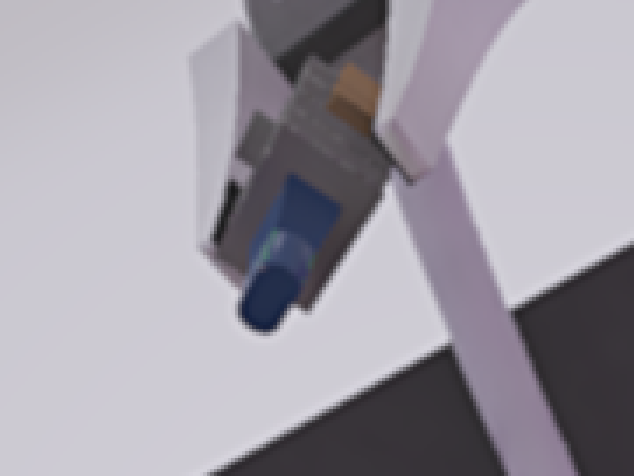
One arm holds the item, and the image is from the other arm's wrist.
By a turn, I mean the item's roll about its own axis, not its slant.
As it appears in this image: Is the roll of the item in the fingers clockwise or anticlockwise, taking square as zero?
Anticlockwise

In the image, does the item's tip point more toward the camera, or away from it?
Toward

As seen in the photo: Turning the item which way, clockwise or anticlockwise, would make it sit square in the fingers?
Clockwise

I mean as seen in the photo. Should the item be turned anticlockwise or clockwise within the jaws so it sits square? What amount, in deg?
23° clockwise

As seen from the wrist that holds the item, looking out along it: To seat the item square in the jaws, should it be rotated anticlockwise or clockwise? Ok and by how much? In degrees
23° anticlockwise
